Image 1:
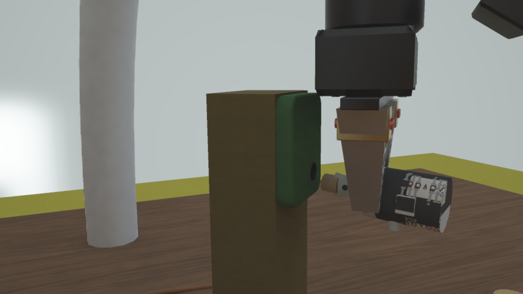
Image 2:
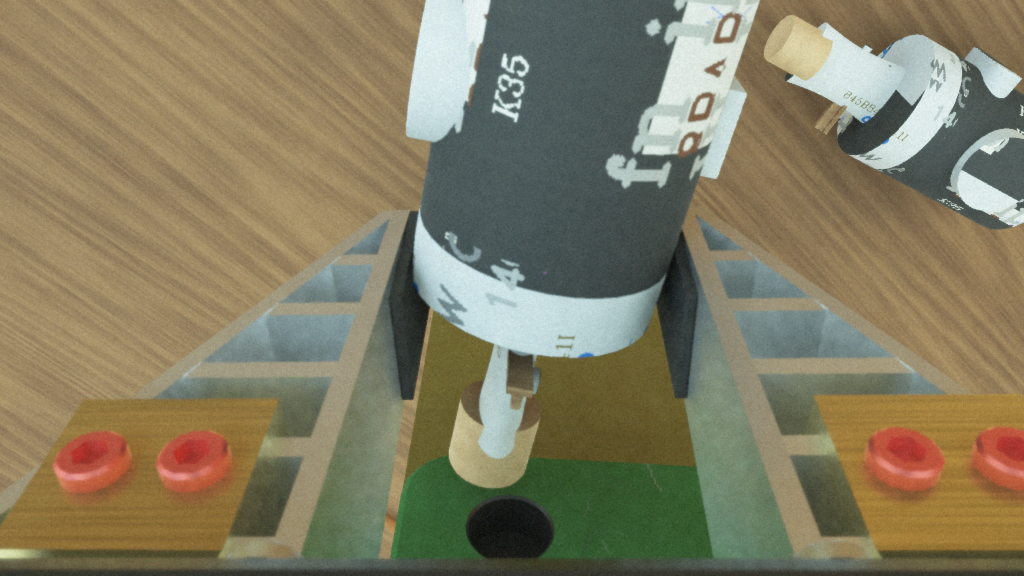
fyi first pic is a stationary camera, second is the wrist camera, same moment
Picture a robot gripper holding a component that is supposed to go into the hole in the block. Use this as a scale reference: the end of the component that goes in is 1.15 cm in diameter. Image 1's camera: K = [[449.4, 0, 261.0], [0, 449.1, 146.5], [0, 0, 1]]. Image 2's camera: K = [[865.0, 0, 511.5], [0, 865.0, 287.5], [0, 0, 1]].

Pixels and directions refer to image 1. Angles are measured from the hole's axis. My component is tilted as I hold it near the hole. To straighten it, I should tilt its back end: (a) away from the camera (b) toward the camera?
a
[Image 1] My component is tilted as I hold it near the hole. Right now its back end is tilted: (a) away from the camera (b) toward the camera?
b
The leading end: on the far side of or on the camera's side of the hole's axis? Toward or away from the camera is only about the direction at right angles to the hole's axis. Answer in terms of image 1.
Far side
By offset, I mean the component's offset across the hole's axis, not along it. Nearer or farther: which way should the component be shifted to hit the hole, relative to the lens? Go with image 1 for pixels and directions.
Nearer
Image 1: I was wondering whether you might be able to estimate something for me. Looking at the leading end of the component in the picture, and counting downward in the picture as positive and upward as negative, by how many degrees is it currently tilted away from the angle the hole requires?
-5.1°
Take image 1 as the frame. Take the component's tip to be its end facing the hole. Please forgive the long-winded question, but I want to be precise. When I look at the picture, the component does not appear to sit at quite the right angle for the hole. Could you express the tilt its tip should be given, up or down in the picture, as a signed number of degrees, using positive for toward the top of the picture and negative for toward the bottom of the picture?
-5.1°
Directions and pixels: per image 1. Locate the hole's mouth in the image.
(313, 171)
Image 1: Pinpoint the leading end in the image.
(324, 182)
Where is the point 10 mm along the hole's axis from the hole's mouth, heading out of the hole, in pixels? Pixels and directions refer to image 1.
(328, 173)
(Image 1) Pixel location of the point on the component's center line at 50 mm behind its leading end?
(402, 196)
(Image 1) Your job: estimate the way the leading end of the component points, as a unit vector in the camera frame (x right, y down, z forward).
[-0.84, -0.13, 0.53]
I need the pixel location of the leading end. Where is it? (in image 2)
(486, 461)
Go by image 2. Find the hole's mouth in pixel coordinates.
(510, 528)
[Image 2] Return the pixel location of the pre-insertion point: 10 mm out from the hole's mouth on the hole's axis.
(513, 478)
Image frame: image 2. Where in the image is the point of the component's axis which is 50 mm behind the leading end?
(567, 143)
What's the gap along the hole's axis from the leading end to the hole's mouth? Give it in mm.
6.0 mm
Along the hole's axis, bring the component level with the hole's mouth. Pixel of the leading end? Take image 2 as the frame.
(485, 490)
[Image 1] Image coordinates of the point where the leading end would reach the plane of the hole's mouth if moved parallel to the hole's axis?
(315, 181)
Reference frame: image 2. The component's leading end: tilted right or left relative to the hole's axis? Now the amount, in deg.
Left, 8.7°
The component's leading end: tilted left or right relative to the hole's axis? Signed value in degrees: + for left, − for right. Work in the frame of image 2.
+8.7
